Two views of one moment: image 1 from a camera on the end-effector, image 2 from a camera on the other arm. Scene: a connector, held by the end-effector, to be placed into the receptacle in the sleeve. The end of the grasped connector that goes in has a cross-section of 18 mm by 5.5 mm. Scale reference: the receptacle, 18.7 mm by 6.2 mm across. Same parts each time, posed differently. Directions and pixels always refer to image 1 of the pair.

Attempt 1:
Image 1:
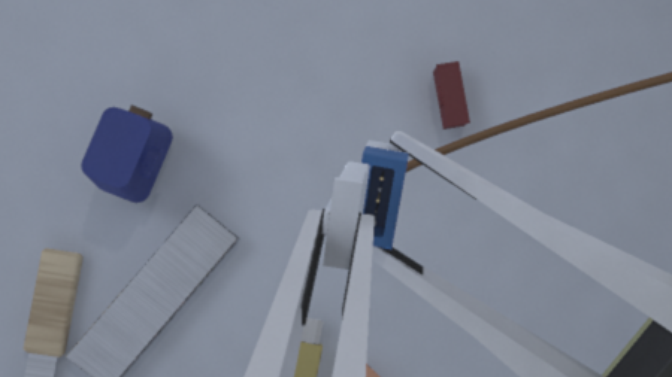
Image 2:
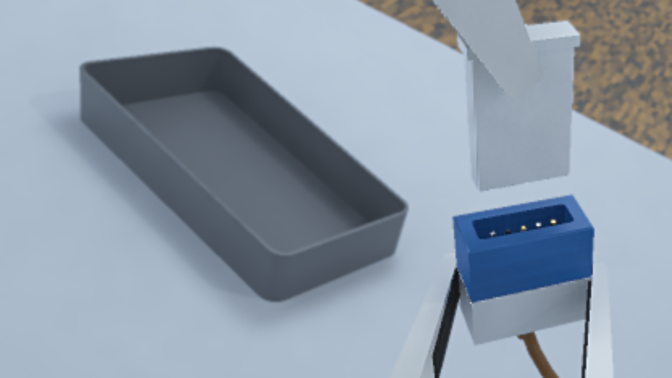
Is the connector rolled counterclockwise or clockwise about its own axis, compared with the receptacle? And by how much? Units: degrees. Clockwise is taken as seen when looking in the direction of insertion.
counterclockwise, 1 degree
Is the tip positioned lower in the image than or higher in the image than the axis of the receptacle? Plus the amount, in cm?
higher, 0.24 cm
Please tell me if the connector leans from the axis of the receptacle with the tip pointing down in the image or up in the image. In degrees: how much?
0 degrees
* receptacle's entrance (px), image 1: (377, 202)
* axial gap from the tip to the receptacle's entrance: 0.60 cm

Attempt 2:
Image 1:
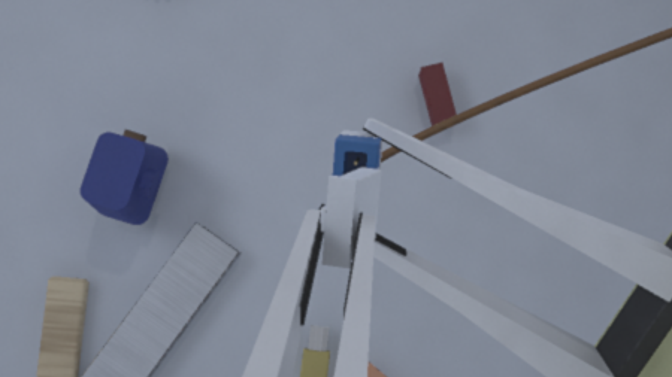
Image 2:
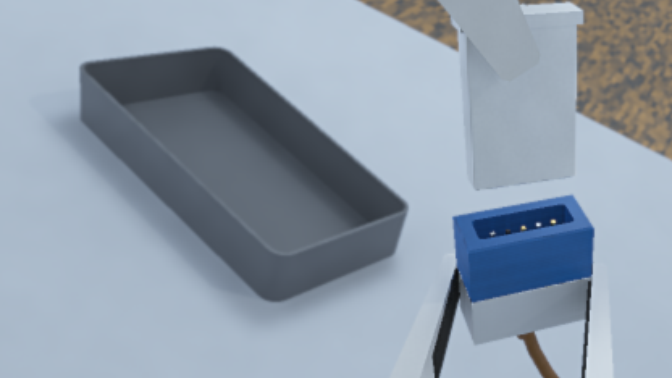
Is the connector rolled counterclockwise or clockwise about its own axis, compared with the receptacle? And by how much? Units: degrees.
0 degrees
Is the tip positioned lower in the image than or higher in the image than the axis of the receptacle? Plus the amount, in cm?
lower, 0.21 cm
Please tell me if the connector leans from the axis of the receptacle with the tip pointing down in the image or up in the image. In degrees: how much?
down, 3 degrees
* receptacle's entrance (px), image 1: (353, 186)
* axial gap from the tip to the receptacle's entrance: 1.32 cm

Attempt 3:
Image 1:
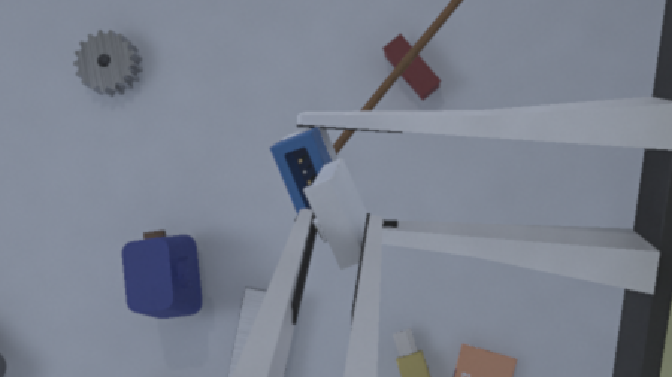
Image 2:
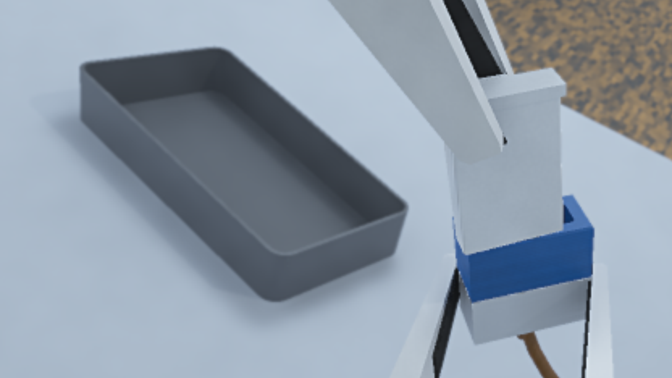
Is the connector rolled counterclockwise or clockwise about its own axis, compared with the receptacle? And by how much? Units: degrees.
counterclockwise, 2 degrees
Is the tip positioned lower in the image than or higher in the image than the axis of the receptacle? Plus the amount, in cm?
lower, 0.16 cm
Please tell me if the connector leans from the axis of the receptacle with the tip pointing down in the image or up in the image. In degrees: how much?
up, 2 degrees
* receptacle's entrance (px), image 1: (308, 183)
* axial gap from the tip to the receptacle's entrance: 0.49 cm

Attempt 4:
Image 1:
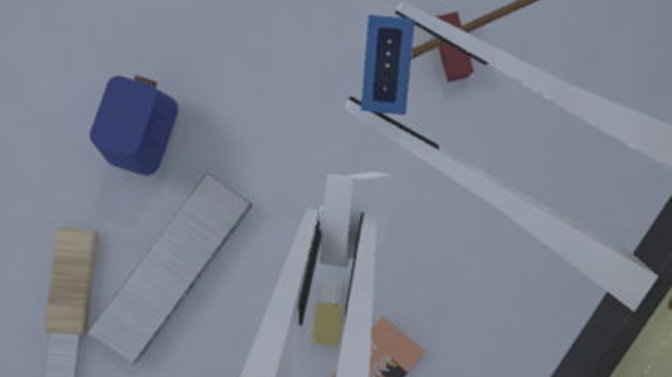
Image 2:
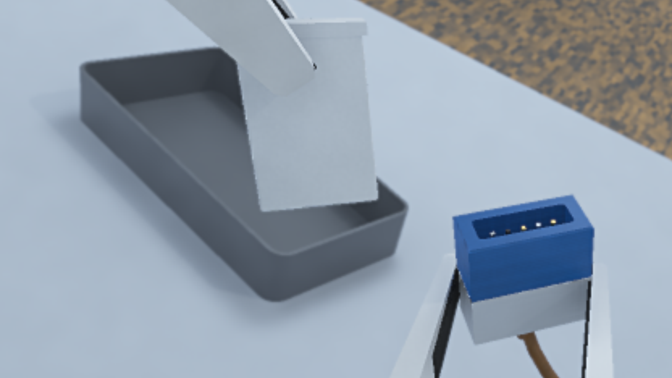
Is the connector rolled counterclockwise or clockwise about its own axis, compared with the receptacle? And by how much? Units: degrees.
0 degrees
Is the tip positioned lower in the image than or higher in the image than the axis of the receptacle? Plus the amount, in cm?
lower, 3.49 cm
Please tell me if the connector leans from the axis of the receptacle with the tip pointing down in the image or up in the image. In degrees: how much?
down, 6 degrees
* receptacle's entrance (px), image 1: (387, 65)
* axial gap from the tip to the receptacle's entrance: 1.29 cm

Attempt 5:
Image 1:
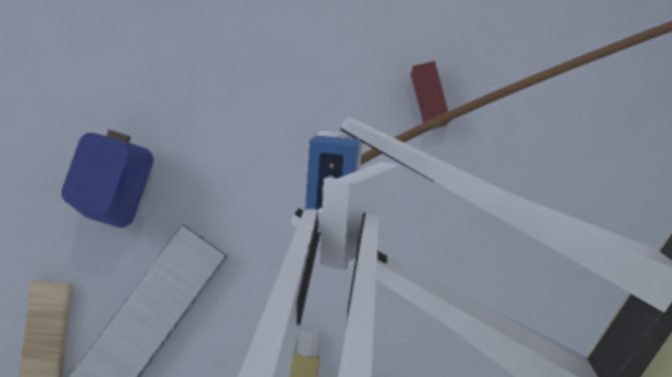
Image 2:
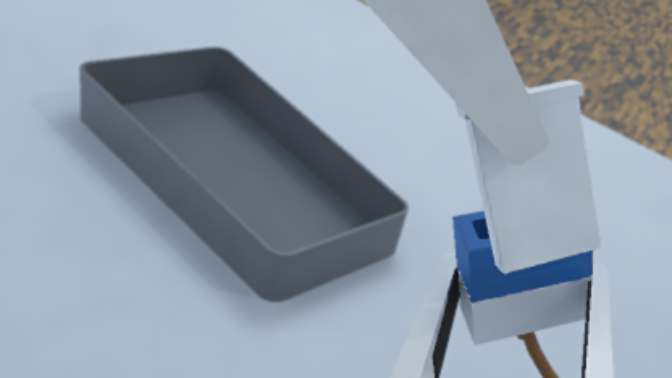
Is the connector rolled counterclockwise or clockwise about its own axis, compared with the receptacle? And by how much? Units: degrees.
0 degrees
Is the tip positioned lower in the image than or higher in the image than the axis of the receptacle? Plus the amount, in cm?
lower, 0.15 cm
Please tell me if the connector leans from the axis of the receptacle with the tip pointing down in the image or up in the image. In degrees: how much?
up, 2 degrees
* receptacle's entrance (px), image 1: (329, 190)
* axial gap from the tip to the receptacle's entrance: 0.31 cm
